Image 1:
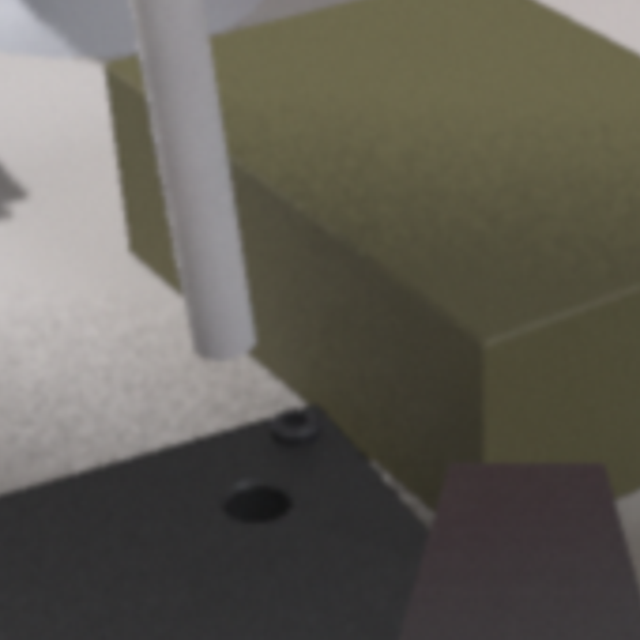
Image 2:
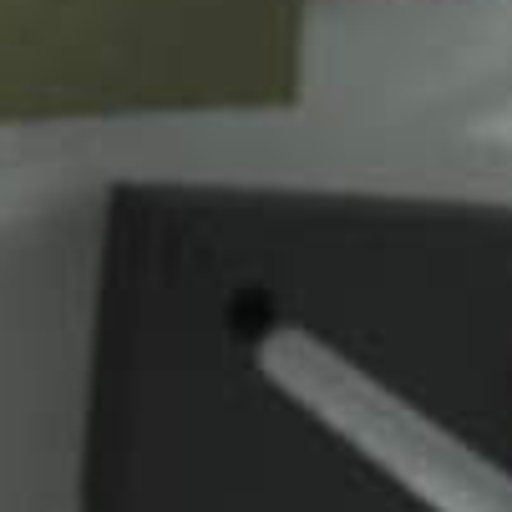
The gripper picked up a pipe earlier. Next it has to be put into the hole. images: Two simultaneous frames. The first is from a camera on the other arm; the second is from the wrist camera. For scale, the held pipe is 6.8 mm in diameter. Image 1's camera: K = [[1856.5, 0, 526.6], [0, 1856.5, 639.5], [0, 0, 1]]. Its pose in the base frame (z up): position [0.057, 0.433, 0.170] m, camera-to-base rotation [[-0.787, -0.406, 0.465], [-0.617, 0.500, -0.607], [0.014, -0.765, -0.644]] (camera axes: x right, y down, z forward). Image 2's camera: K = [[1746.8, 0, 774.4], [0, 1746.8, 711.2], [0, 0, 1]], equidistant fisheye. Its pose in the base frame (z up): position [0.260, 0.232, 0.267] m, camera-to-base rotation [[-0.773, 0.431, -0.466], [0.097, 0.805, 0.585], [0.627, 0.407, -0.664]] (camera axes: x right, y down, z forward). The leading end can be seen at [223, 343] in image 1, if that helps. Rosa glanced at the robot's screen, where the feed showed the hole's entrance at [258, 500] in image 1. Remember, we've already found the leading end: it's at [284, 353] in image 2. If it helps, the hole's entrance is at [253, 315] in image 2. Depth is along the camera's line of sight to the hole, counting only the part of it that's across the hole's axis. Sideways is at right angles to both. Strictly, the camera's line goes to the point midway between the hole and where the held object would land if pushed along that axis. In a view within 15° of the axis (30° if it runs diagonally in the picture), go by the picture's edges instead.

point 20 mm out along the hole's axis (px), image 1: [243, 348]
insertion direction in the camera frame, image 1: [-0.01, 0.76, 0.64]
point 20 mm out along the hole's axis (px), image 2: [312, 349]
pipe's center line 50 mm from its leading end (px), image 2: [474, 494]
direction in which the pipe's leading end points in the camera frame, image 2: [-0.62, -0.46, 0.64]
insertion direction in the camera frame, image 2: [-0.63, -0.41, 0.66]
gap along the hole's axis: 19.0 mm
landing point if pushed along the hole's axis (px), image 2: [229, 320]
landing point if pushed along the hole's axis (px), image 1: [238, 487]
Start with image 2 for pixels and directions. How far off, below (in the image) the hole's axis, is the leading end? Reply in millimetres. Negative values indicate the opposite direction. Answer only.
2.3
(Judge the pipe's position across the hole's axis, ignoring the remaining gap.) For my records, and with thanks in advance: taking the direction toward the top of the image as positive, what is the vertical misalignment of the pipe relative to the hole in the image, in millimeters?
-2.3 mm
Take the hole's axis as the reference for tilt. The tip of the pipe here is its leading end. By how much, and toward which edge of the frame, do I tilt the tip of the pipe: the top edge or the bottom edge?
3° toward the bottom edge
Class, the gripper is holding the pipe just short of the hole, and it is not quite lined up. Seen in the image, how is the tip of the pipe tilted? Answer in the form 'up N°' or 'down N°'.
up 3°
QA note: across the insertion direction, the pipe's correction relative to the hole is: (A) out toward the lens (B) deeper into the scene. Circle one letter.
B
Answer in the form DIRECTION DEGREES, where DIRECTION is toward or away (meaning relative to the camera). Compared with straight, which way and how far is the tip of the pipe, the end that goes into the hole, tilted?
toward 2
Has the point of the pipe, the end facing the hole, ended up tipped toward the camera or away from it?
Toward the camera
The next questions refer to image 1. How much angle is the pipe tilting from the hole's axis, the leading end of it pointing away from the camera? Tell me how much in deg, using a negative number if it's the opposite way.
2
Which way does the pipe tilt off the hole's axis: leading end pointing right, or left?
right
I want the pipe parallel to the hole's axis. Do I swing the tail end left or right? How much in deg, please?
right, 3°
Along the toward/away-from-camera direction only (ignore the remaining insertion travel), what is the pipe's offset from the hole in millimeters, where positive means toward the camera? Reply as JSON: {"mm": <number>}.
{"mm": -3.0}
